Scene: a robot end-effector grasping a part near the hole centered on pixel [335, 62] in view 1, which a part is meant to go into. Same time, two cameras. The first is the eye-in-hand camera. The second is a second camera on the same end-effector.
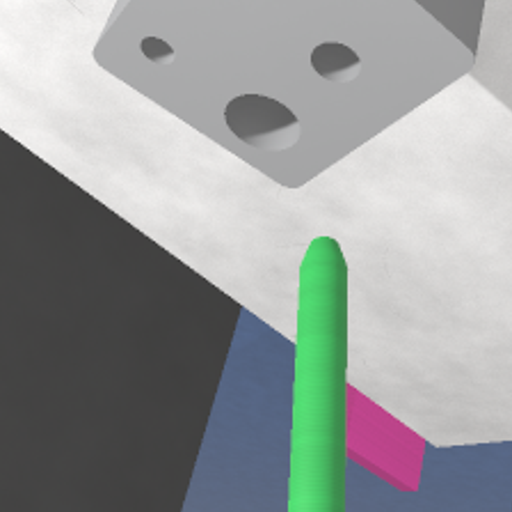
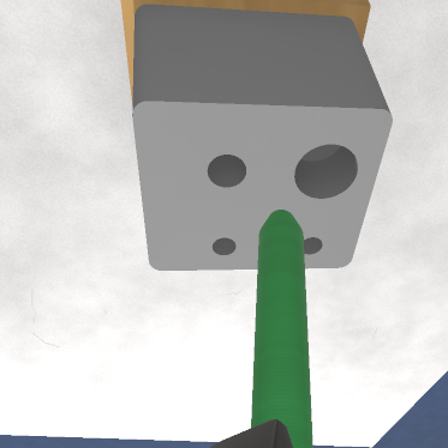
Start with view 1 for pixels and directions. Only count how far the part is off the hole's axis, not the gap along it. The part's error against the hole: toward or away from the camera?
Away
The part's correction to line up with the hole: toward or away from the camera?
Toward
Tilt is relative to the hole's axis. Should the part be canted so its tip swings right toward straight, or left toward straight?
Right
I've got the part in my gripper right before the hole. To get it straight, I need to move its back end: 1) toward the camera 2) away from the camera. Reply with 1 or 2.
2
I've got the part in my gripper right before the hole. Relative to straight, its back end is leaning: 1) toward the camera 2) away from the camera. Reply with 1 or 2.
1
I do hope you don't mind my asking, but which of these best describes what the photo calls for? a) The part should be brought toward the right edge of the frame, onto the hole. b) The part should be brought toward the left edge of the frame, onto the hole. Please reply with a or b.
b
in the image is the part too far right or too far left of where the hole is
too far right
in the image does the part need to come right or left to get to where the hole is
left
